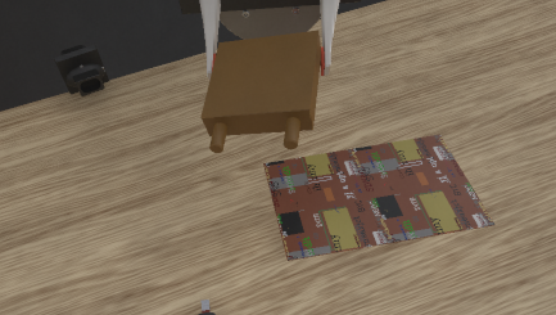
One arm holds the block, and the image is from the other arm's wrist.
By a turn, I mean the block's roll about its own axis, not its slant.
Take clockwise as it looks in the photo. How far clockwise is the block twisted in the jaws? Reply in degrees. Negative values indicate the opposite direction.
-8.6
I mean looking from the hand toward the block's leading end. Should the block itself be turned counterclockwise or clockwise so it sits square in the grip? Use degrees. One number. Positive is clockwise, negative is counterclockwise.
-8.6
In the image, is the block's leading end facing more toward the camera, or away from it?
toward
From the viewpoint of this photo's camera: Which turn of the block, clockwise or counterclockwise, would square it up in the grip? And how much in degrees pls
clockwise, 8.6°
